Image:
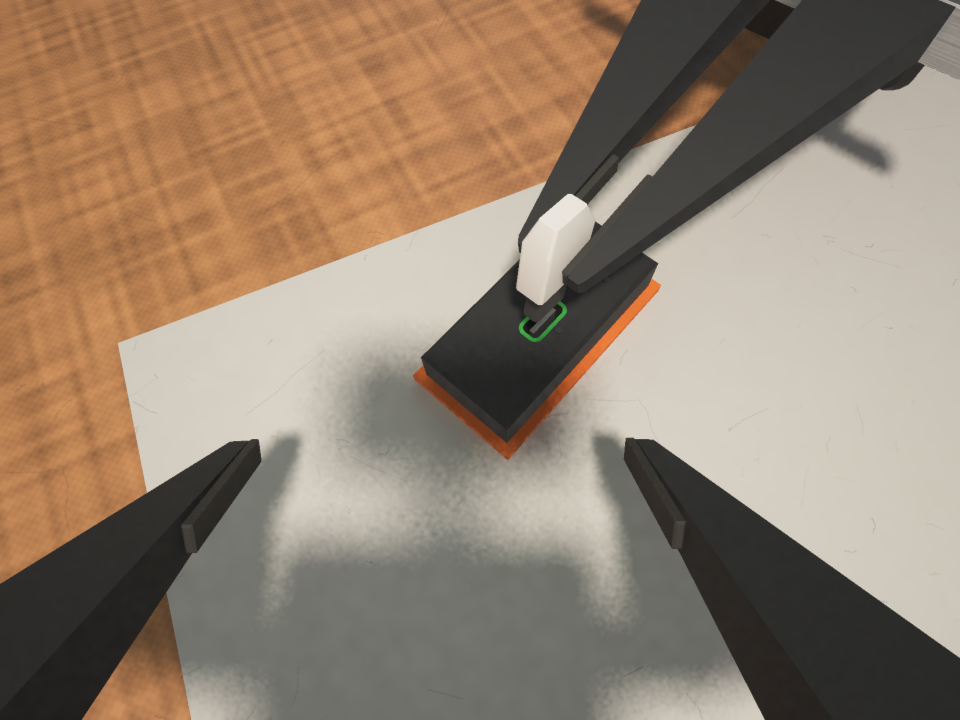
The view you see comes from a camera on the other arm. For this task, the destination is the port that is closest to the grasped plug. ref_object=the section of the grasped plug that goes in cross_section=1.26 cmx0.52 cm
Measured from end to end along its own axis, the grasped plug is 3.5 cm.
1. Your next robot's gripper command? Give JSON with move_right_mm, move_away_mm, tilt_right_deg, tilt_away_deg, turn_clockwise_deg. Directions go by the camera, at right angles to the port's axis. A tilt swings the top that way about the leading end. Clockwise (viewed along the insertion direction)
{"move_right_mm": 0.3, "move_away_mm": 1.1, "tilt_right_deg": -3, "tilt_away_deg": -7, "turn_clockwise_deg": 0}
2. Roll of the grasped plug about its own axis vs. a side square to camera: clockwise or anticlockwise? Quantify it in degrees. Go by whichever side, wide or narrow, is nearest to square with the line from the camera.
Clockwise, 29°
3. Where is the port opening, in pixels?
(542, 318)
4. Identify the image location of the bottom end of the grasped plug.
(543, 304)
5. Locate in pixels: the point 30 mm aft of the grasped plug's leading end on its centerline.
(560, 226)
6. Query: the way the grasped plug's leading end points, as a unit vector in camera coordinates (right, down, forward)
[-0.03, 0.50, 0.86]
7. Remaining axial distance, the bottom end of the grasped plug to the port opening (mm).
10.4 mm
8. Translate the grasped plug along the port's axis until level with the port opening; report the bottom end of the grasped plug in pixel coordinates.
(541, 322)
